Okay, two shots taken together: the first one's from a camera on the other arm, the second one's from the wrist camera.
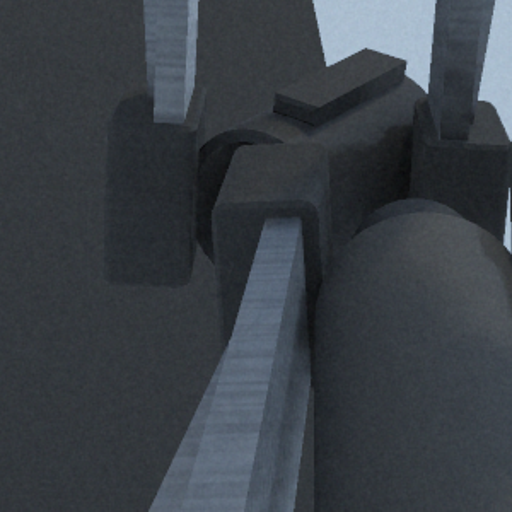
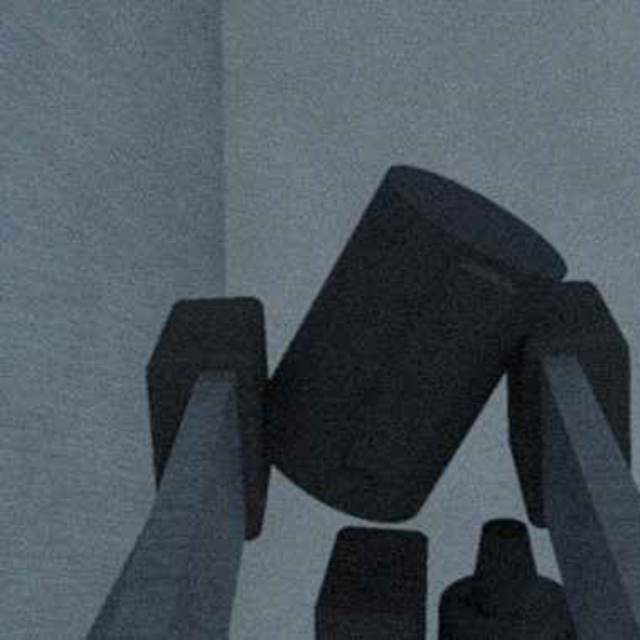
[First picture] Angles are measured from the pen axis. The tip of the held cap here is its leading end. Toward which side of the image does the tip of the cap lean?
Left
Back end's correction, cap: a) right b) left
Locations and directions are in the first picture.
b
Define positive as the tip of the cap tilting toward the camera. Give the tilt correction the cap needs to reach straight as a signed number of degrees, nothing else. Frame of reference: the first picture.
2
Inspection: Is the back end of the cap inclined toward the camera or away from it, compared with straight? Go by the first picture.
The back end is inclined 2° toward the camera.
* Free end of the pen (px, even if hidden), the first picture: x=409, y=234
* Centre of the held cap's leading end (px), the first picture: x=255, y=213
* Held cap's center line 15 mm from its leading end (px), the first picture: x=322, y=173
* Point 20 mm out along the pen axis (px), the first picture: x=399, y=177
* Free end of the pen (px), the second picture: x=504, y=527
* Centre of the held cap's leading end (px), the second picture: x=335, y=460
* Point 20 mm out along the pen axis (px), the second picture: x=500, y=342
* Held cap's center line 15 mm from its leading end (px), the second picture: x=405, y=342
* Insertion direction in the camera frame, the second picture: [0.05, 0.98, 0.21]
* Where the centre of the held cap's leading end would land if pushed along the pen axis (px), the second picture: x=338, y=527
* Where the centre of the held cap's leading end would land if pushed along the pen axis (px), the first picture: x=252, y=236
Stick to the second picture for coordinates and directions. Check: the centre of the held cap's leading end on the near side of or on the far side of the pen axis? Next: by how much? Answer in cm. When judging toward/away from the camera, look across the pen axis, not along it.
Far side, 0.1 cm
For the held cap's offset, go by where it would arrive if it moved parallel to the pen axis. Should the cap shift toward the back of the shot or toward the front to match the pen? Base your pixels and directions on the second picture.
Toward the front
